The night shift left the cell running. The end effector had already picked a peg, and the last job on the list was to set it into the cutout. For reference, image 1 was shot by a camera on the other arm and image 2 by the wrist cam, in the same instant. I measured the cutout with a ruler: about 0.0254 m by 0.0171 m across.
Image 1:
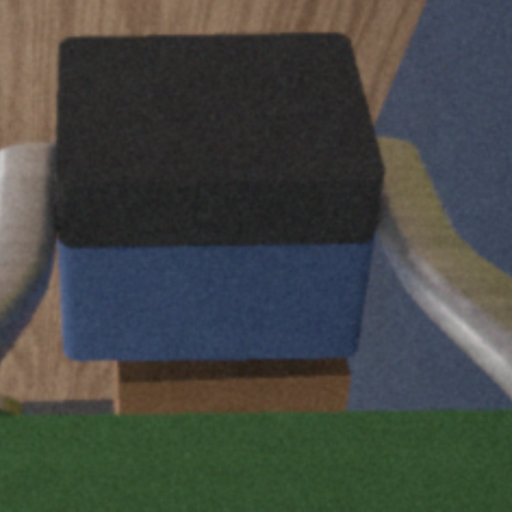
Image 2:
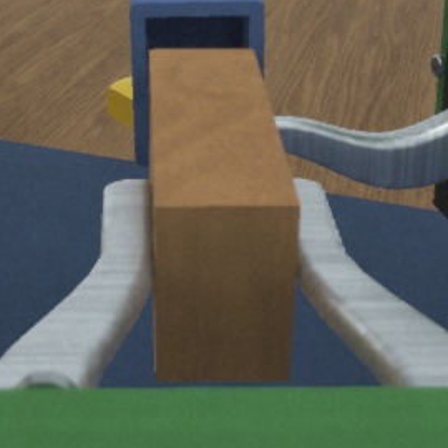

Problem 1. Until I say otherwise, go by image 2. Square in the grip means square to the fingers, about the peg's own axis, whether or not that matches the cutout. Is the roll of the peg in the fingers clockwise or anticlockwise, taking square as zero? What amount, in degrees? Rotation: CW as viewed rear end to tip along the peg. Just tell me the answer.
0.0°

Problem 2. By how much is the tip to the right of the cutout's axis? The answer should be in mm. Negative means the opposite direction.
0.0

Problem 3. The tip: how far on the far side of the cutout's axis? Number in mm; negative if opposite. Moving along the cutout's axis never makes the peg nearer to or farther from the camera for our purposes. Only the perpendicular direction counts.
2.7

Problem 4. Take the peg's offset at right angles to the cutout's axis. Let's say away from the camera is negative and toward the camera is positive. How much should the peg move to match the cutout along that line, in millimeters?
+2.7 mm

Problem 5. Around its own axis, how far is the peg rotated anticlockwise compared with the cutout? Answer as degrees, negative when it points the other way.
-1.5

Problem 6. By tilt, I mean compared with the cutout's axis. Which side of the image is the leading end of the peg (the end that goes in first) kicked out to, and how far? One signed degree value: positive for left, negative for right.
2.1°

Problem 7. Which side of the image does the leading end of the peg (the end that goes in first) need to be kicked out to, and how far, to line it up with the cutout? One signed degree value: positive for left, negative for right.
-2.1°
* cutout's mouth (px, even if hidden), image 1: (203, 276)
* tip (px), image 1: (226, 319)
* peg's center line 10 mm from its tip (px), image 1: (223, 379)
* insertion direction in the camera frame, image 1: [-0.02, -0.82, -0.57]
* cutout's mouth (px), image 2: (197, 87)
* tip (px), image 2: (199, 119)
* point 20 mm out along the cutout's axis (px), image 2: (200, 141)
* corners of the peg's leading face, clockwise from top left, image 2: (148, 49), (253, 48), (247, 186), (149, 186)
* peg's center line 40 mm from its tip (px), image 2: (219, 258)
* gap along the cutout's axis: 7.0 mm
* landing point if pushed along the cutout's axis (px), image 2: (198, 101)
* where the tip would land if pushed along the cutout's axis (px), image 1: (228, 277)
